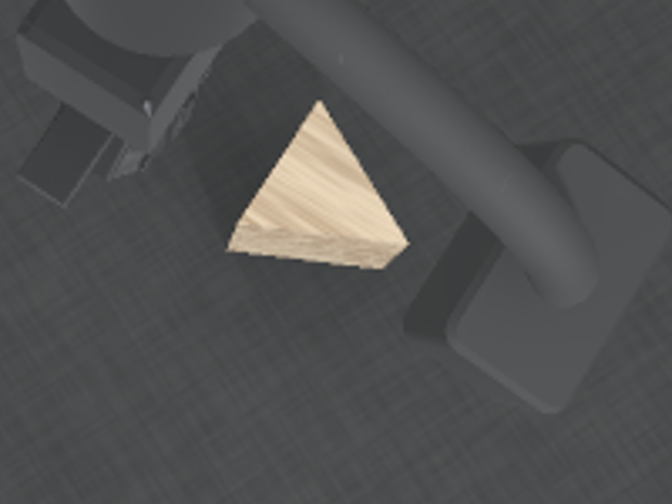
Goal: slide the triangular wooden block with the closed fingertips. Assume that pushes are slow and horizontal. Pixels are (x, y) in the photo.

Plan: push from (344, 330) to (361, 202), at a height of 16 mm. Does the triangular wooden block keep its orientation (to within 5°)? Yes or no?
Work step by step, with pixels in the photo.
In the photo, it goes mostly up.
The center of mass is at (311, 204). Projected to the push's height, it's at (309, 208).
The push's line passes right of the center of mass.
Pushing up, right of the center of mass, turns it counterclockwise.
Answer: No
